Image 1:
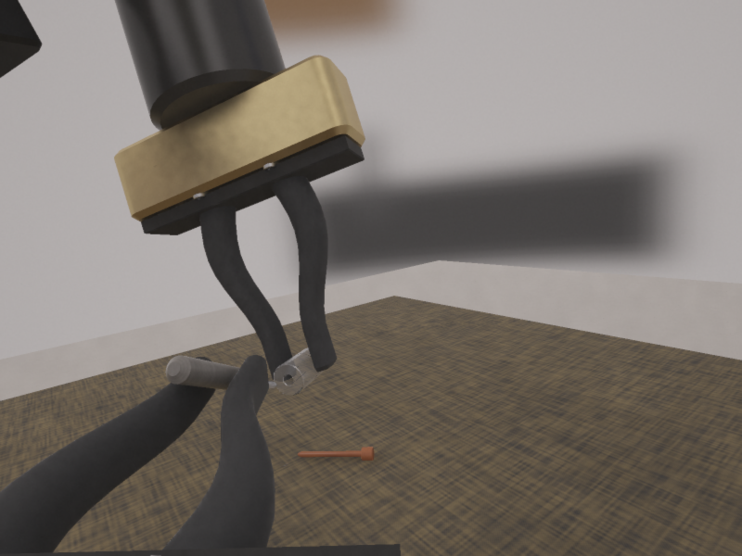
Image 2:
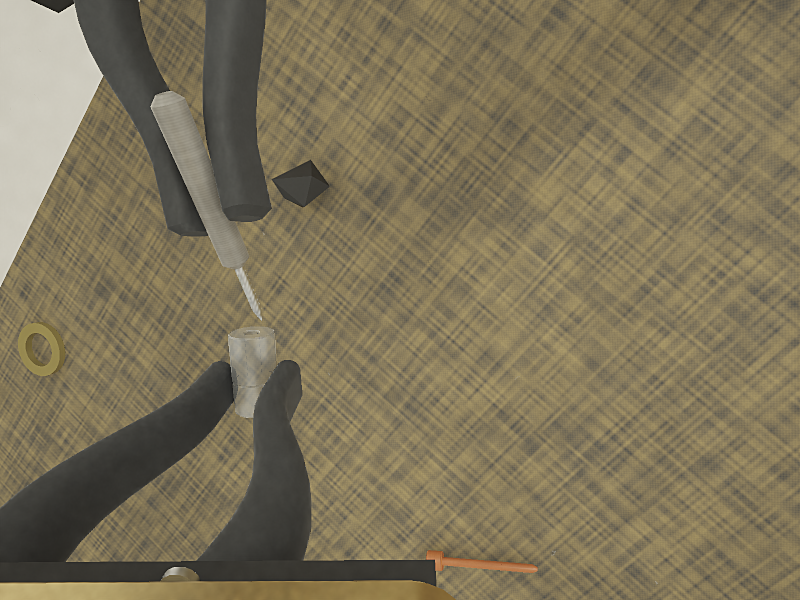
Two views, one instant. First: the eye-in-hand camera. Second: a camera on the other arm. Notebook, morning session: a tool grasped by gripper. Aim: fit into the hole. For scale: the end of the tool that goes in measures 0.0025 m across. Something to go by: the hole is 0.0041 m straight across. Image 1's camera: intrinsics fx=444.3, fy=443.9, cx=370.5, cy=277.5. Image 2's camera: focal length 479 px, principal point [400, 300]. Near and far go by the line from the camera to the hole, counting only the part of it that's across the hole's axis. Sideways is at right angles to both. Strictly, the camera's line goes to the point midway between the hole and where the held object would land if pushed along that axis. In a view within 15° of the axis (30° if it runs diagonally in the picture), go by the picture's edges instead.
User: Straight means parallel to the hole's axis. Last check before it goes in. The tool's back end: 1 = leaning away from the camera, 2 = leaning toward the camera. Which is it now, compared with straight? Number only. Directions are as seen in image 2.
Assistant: 2

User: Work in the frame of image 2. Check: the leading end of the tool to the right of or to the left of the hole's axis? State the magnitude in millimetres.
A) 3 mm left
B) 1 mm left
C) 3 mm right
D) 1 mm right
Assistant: C

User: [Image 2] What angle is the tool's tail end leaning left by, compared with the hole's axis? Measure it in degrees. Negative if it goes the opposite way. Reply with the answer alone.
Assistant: 15

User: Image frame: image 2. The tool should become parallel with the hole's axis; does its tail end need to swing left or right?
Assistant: Right

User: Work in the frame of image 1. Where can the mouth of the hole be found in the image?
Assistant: [288, 380]

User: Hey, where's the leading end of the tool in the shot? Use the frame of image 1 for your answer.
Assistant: [277, 385]

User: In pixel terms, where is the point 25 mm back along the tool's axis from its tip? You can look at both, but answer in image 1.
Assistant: [245, 380]

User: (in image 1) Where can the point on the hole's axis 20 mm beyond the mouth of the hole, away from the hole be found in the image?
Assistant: [262, 400]

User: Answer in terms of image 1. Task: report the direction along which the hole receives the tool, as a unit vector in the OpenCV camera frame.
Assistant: [0.27, -0.12, 0.96]

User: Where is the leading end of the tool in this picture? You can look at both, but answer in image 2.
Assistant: [261, 320]

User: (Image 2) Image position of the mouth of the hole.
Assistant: [251, 332]

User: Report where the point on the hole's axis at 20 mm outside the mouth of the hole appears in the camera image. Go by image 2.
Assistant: [245, 263]

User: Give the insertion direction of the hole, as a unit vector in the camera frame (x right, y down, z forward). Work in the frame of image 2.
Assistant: [0.01, 0.97, 0.22]

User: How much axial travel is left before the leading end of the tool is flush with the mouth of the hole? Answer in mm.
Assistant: 4 mm

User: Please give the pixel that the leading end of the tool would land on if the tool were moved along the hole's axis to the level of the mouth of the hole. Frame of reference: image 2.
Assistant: [262, 331]

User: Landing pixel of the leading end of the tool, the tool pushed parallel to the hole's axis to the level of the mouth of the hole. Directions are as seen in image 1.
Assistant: [281, 382]
